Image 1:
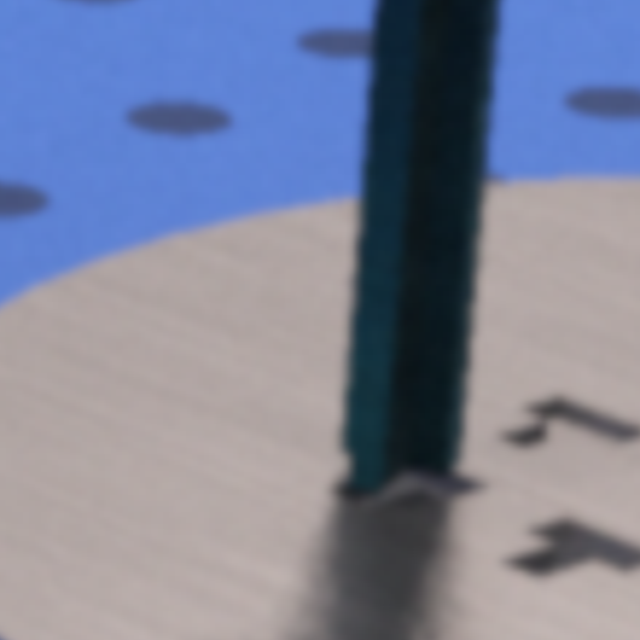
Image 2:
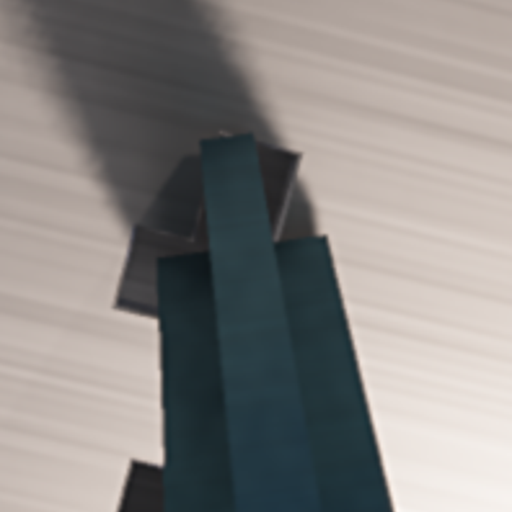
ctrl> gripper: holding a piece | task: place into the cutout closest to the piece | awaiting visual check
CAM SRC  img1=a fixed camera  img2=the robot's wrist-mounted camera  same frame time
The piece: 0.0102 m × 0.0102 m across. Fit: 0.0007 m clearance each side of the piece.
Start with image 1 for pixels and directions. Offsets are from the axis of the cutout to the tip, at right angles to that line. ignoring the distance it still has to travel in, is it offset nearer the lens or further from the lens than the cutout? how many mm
nearer the lens, 1.3 mm
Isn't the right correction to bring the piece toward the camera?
No
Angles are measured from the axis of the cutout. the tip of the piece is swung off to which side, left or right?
left
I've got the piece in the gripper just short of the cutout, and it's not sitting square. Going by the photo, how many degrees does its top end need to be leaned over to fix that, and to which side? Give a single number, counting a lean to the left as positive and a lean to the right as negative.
2°
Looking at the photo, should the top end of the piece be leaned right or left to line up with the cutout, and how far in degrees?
Left, 2°
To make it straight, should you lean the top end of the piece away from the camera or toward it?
away
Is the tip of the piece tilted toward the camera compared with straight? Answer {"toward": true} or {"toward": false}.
{"toward": false}
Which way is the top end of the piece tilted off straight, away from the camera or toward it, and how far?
Toward the camera, 2 degrees
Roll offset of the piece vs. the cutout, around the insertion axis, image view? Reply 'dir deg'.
ccw 23
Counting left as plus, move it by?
-0.8 mm
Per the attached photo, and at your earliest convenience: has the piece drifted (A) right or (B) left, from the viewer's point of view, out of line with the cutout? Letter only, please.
B
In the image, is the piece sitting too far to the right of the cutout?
No
